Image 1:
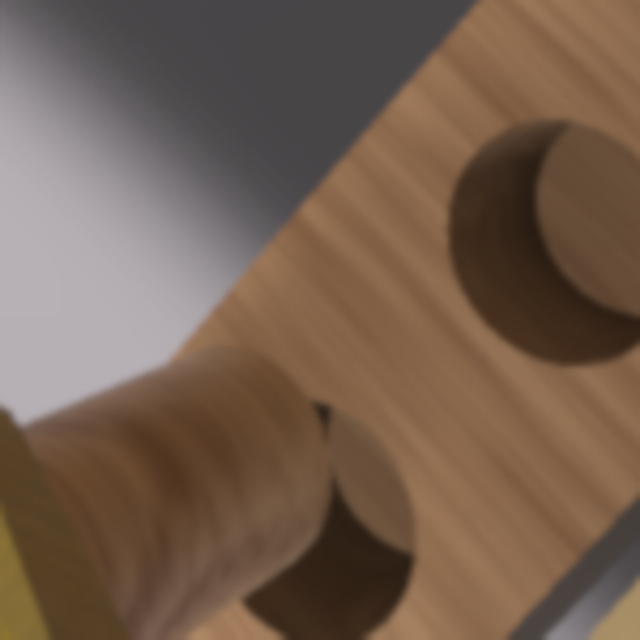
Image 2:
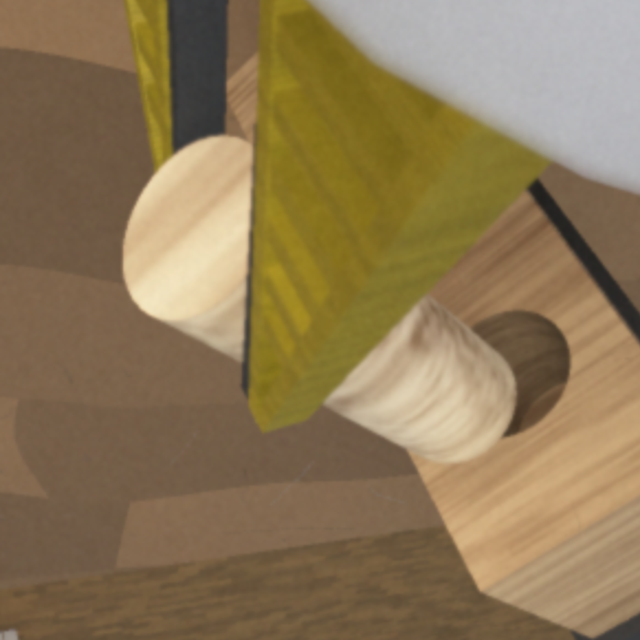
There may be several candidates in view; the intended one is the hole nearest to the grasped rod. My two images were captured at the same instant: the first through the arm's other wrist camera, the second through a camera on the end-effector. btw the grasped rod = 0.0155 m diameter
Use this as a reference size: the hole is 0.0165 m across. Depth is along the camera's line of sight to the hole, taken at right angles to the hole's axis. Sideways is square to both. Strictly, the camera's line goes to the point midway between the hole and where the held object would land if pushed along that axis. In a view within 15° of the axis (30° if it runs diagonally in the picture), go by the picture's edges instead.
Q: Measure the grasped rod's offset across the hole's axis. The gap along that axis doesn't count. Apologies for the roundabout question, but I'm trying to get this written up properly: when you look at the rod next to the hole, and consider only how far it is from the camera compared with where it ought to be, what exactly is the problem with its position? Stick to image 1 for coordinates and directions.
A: It's too far from the camera
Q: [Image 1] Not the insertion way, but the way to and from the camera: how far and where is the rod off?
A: 2.2 mm too far from the camera
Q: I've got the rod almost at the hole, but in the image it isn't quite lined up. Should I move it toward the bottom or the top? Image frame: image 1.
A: bottom
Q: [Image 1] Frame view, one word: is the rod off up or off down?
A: up
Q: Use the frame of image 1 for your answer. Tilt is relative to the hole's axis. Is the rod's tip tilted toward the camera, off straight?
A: Yes.
